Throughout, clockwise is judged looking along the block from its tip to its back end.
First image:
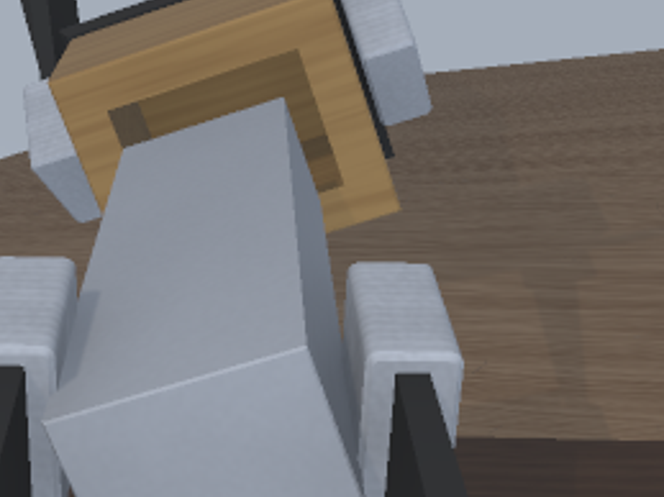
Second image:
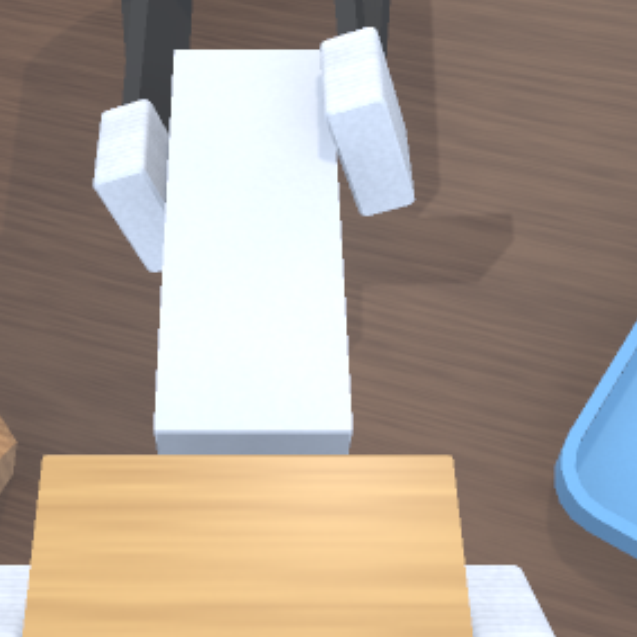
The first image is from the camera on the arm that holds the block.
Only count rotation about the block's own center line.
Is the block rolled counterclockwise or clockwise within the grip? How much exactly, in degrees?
20.3° clockwise

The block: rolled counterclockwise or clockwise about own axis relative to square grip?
Clockwise
